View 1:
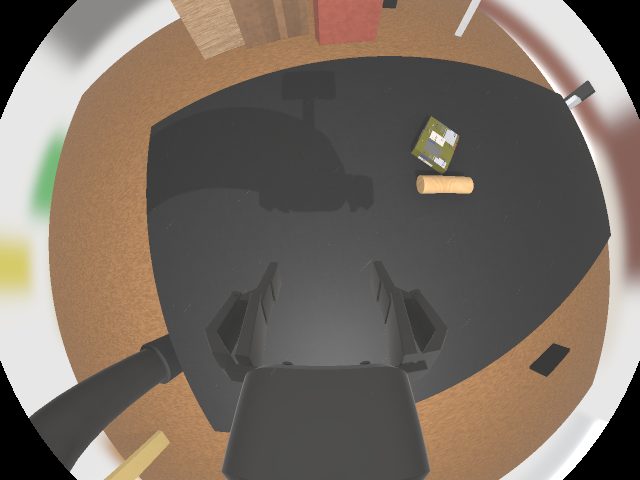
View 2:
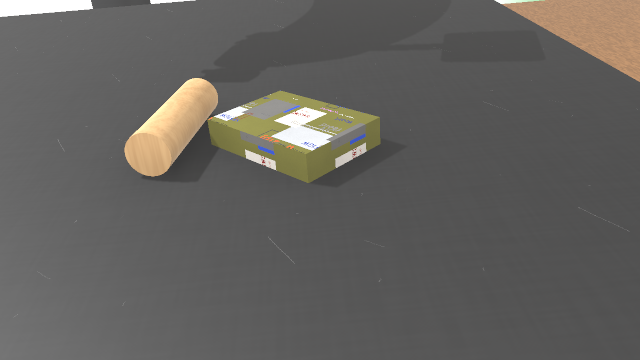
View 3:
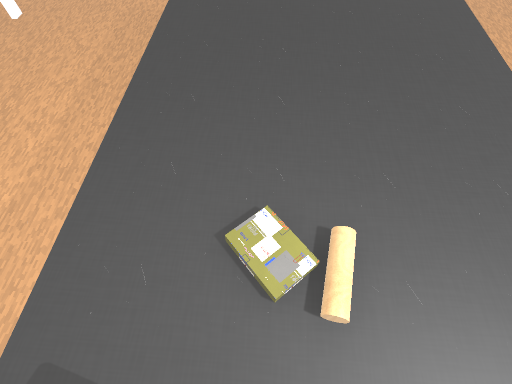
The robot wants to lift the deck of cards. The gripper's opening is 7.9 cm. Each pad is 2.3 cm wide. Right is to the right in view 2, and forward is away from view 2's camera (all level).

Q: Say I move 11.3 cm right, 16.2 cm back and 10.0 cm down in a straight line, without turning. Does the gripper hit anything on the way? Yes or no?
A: Yes
